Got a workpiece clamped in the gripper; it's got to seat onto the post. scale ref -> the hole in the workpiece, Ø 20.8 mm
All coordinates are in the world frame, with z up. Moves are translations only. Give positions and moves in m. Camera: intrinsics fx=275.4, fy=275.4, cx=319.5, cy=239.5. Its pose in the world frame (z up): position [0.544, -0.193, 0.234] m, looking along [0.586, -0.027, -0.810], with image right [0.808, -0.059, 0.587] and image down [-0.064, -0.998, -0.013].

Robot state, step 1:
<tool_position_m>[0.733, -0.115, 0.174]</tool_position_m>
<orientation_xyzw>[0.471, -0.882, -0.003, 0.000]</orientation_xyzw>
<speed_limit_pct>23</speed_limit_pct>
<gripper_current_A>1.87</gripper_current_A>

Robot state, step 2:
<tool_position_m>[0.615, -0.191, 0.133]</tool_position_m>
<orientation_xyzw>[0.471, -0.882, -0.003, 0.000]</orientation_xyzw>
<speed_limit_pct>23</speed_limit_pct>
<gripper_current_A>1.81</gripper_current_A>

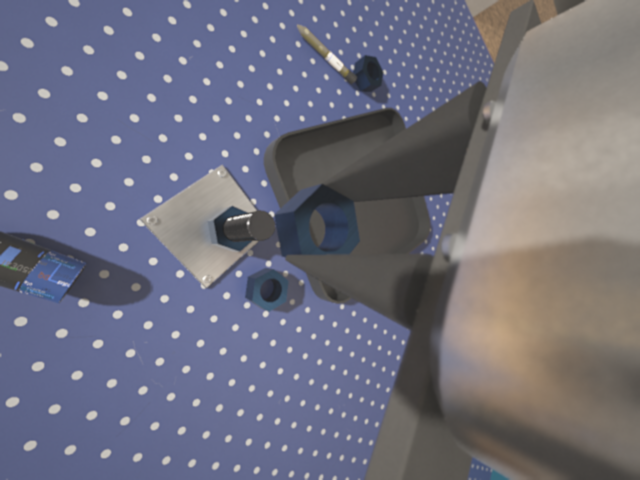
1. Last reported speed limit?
23%
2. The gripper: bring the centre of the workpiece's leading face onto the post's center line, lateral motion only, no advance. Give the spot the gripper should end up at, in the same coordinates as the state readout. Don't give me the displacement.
[0.618, -0.186, 0.133]
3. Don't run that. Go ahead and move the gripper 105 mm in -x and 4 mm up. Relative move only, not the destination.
[-0.105, 0.000, 0.004]
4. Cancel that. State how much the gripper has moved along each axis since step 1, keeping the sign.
[-0.118, -0.076, -0.041]
